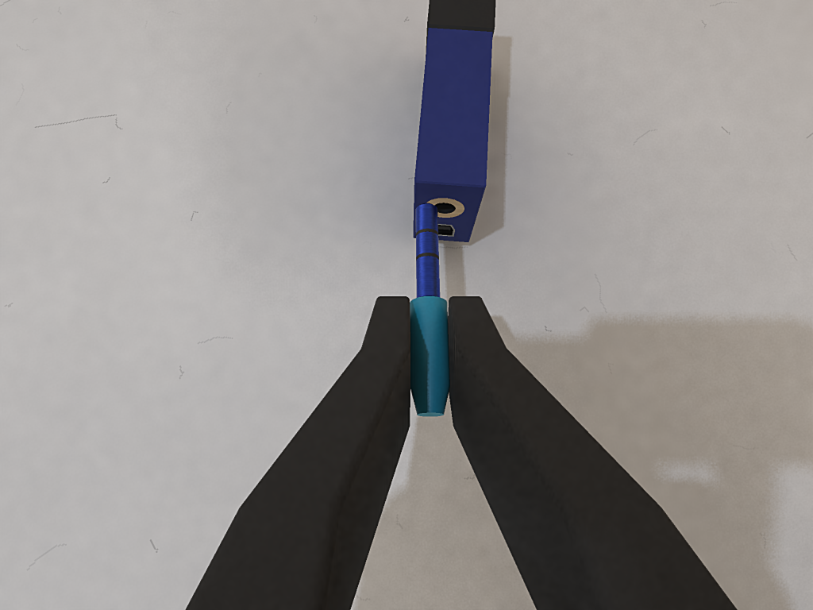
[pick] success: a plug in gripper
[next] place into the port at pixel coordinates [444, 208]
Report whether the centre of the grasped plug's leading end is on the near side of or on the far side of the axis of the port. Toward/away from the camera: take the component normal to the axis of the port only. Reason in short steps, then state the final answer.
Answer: Tip at [426, 207], port at [444, 208]
Gap along the axis ≈ 4.4 mm
Pushed straight in, it lands at [427, 193]
Its miss has a component of 13.1 px to the near side
Scale that way ≈ 1.67 px/mm
Offset = 13.1 / 1.67 = 7.8 mm
So: Near side
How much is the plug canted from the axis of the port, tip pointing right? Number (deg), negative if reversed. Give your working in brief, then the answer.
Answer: Tip at [426, 207]
50 mm back along its center line: [429, 377]
If it were straight, that would be at [412, 380]
The difference has a component of 17.3 px right
At about 3.94 px/mm, that's 17.3 / 3.94 = 4.4 mm
Its tail end leans asin(4.4 / 50) = 5° that way, so its tip points left
So: -5
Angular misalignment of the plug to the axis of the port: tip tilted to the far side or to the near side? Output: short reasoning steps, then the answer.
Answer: Tip at [426, 207]
50 mm back along its center line: [429, 377]
If it were straight, that would be at [412, 380]
The difference has a component of 2.4 px to the near side
At about 0.51 px/mm, that's 2.4 / 0.51 = 4.7 mm
Its tail end leans asin(4.7 / 50) = 5° that way, so its tip points to the far side
So: Far side
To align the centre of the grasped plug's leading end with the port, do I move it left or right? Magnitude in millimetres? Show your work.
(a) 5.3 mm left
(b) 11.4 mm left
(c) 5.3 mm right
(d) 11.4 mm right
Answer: Tip at [426, 207], port at [444, 208]
Gap along the axis ≈ 4.4 mm
Pushed straight in, it lands at [427, 193]
Its miss has a component of 17.7 px left
Scale that way ≈ 3.34 px/mm
Offset = 17.7 / 3.34 = 5.3 mm
So: c
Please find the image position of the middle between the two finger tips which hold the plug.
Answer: [428, 335]
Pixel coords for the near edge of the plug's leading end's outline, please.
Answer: [426, 202]
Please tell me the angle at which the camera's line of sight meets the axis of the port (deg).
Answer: 62°
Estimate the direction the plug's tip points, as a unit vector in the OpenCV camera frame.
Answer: [0.00, -0.93, 0.37]
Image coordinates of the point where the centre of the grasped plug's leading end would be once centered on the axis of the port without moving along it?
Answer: [443, 220]
